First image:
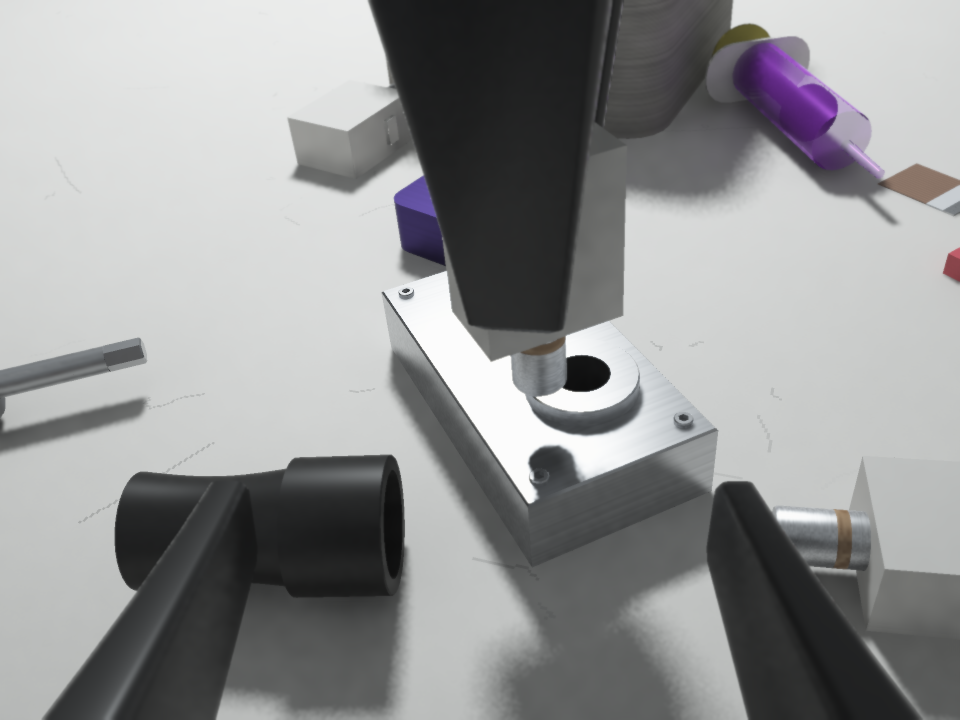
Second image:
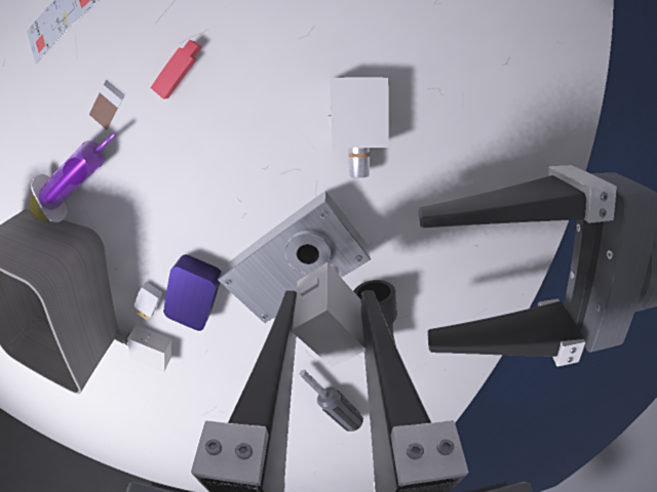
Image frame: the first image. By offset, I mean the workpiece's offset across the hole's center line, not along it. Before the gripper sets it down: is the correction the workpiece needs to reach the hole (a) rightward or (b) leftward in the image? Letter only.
a
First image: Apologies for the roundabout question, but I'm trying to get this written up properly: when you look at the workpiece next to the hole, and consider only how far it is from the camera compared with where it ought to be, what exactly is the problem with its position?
It's too close to the camera
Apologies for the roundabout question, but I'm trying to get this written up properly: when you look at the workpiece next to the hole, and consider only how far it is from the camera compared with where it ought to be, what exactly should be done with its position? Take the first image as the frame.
Move it farther from the camera
